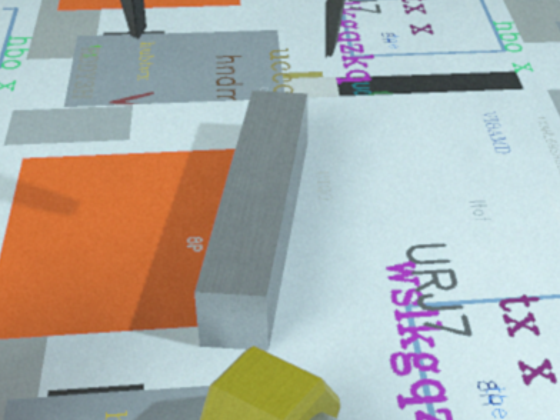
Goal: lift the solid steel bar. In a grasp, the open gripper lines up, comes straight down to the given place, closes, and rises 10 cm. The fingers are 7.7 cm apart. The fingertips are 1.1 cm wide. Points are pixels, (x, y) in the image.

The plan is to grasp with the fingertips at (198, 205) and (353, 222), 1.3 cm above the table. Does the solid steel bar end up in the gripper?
Yes.
